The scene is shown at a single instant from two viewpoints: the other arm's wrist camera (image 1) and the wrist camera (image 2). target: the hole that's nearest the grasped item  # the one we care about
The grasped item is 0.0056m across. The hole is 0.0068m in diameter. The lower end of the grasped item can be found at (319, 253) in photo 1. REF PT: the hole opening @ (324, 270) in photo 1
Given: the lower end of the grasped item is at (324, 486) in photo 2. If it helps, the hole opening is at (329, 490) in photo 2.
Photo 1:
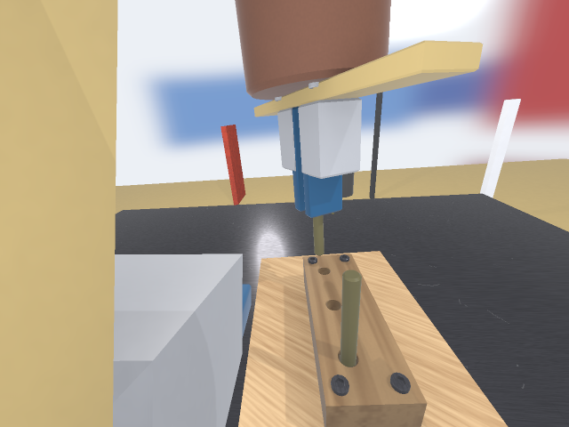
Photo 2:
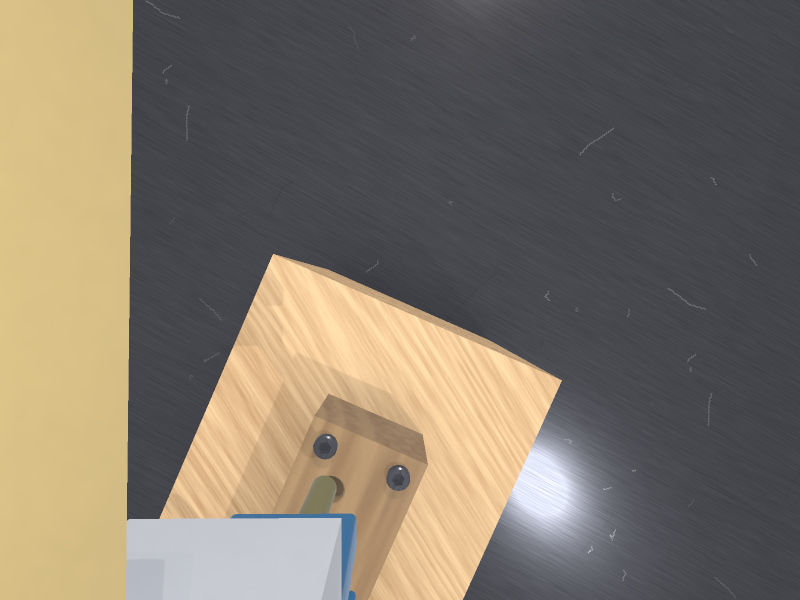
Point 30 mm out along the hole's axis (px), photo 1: (323, 223)
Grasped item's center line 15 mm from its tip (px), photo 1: (318, 230)
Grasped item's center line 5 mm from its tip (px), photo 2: (320, 497)
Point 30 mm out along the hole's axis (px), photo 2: (298, 583)
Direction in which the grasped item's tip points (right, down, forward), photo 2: [-0.01, 0.02, 1.00]
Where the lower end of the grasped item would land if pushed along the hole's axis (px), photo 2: (330, 469)
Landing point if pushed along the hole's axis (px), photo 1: (319, 265)

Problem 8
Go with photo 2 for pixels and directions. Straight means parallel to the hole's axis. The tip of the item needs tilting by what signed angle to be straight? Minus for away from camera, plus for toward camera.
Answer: +2°

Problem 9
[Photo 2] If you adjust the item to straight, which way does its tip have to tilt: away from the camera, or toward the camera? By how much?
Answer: Toward the camera, 2 degrees

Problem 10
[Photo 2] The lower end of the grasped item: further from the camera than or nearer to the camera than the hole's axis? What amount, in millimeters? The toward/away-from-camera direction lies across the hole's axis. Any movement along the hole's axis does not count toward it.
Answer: 5.0 mm nearer

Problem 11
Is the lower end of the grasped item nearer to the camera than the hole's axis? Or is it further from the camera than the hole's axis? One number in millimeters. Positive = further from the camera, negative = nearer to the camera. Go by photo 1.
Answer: 4.5

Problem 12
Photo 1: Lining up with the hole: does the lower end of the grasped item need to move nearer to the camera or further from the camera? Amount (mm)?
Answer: 4.5 mm nearer
